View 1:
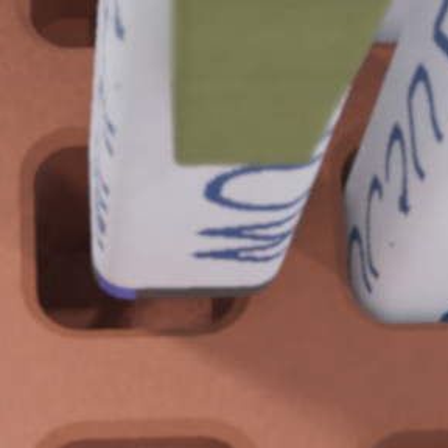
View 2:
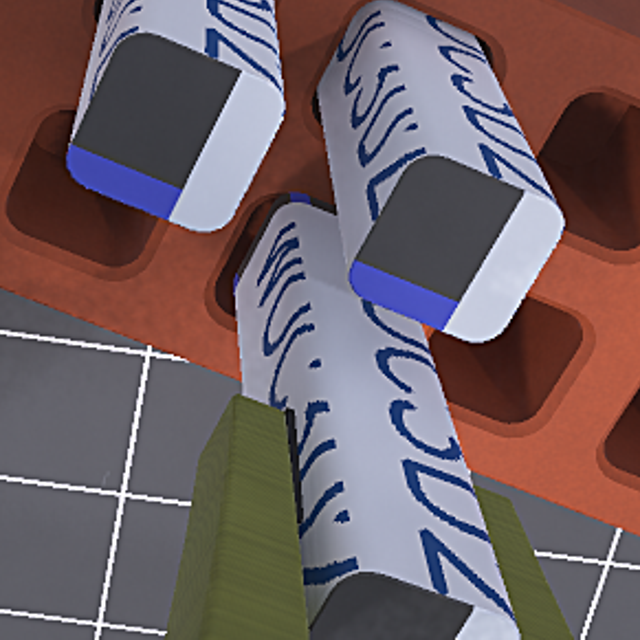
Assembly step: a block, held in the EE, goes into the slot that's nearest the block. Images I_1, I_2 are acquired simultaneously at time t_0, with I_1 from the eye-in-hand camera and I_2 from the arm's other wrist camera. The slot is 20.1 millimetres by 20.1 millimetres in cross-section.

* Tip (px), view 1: [182, 211]
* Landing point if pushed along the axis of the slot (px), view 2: [312, 251]
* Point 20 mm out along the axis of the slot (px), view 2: [308, 361]
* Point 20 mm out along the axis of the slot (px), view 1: [143, 133]
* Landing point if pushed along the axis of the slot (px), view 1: [180, 225]
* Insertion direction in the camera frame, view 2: [0.00, -0.36, 0.93]
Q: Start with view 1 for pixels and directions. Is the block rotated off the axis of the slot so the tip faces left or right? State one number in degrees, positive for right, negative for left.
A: -1
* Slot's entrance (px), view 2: [300, 279]
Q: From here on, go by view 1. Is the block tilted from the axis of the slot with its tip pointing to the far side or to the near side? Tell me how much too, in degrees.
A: 2 deg to the far side
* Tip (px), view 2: [313, 263]
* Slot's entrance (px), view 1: [134, 229]
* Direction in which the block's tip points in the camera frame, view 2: [-0.04, -0.35, 0.94]
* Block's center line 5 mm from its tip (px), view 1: [187, 190]
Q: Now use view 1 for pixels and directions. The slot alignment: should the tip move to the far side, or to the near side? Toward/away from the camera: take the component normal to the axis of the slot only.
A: Near side
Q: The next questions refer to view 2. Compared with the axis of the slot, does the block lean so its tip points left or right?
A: Left
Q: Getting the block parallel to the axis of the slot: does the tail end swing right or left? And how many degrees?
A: 2 deg left
